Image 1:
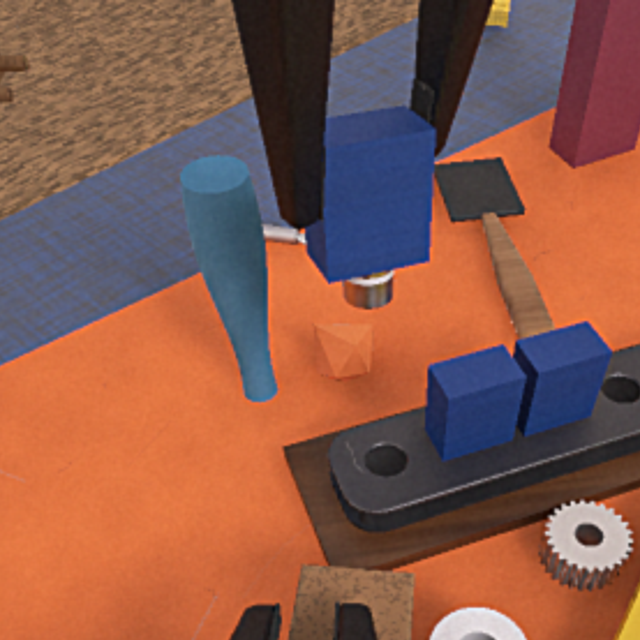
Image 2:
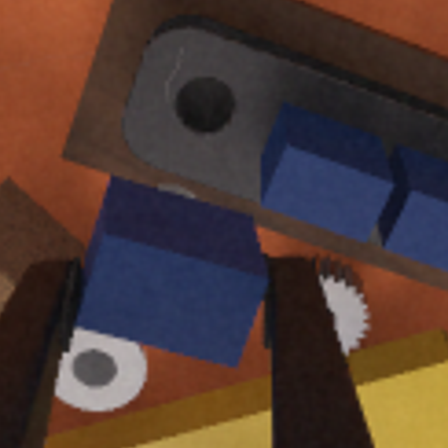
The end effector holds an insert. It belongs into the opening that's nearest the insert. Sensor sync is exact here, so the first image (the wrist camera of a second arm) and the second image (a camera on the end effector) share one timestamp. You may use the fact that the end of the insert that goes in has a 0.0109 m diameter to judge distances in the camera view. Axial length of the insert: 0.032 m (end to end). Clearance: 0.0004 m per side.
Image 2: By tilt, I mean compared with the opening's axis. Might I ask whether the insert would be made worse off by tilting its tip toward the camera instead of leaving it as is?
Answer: No
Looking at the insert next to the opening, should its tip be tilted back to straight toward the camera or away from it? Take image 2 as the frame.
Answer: Its tip should be tilted back toward the camera.
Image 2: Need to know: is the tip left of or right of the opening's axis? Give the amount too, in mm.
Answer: left, 3.7 mm
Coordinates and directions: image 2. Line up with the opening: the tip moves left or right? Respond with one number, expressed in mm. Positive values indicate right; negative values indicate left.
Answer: 3.7
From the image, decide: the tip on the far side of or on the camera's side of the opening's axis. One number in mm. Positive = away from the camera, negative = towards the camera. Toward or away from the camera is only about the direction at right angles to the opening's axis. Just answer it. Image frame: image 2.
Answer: -0.6
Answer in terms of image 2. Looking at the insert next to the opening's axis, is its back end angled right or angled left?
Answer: right
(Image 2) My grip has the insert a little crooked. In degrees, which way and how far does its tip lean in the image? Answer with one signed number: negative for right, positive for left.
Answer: 4°
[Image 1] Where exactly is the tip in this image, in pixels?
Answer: [368, 296]
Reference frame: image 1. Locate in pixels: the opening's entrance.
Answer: [386, 459]
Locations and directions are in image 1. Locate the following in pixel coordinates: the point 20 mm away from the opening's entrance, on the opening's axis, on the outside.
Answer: [385, 408]
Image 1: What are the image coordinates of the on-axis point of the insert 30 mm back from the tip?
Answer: [364, 141]
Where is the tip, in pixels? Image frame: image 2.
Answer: [168, 216]
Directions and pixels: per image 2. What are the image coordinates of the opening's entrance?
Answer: [205, 105]
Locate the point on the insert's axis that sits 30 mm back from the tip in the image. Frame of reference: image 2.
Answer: [172, 295]
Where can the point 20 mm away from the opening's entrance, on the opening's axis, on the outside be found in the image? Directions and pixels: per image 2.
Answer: [201, 141]
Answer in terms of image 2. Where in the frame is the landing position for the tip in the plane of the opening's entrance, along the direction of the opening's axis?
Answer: [188, 100]
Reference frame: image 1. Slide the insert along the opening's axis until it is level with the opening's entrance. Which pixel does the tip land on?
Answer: [373, 463]
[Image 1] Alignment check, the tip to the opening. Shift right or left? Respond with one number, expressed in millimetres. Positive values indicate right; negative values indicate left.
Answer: 3.5
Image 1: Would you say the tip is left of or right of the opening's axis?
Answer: left
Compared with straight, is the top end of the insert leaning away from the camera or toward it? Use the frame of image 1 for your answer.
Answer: Away
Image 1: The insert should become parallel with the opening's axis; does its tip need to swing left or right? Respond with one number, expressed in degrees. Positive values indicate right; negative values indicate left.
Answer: 0
